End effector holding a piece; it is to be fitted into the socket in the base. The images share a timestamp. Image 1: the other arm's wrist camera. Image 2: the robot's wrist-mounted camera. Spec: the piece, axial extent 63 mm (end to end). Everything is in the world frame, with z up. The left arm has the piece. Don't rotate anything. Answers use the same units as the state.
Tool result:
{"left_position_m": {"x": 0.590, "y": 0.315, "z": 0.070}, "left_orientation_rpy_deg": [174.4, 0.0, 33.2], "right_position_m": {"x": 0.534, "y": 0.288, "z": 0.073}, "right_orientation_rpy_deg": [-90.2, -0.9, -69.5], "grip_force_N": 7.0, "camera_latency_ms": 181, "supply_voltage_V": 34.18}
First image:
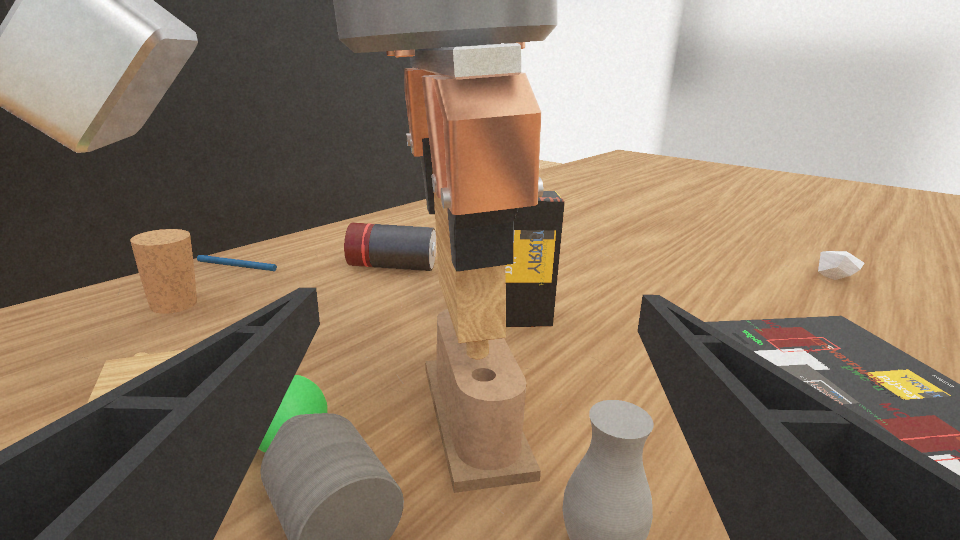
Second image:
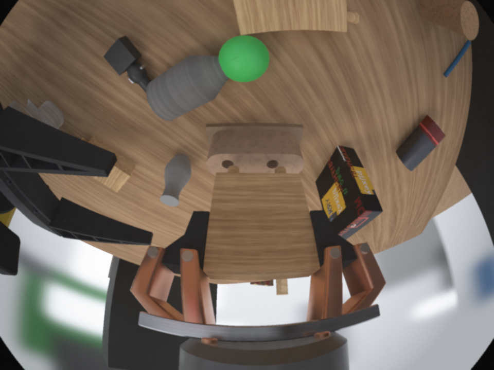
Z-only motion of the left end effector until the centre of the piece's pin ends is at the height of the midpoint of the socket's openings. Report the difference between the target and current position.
{"x": 0.000, "y": 0.000, "z": -0.005}
